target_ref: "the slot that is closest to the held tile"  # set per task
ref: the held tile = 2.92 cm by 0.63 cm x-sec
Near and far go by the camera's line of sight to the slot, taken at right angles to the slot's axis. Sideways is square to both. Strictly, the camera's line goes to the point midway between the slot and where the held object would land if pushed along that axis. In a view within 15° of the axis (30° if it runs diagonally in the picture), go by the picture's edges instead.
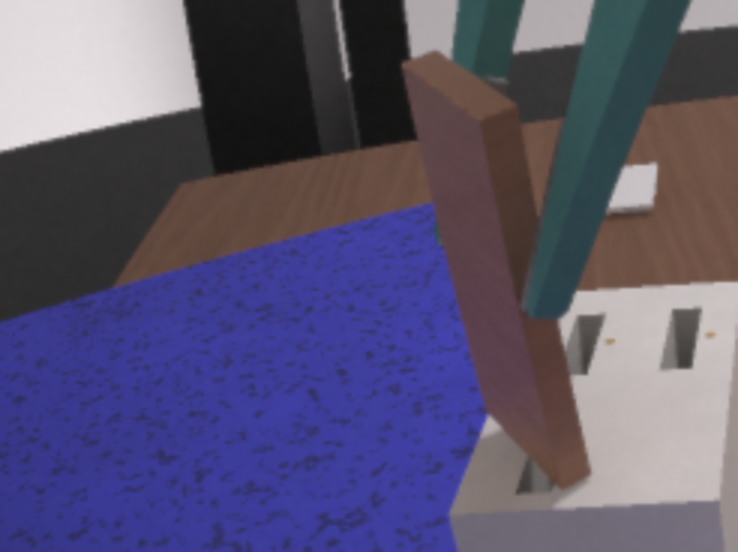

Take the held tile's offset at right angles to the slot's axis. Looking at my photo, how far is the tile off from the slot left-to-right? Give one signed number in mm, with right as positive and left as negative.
-2 mm

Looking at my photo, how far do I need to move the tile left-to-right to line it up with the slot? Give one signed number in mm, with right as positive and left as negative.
+2 mm

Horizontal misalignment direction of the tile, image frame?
left

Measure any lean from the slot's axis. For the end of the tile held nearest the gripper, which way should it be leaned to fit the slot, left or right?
right

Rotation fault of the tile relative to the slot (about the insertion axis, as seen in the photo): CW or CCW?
CCW

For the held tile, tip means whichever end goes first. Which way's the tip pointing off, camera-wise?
Away from the camera.
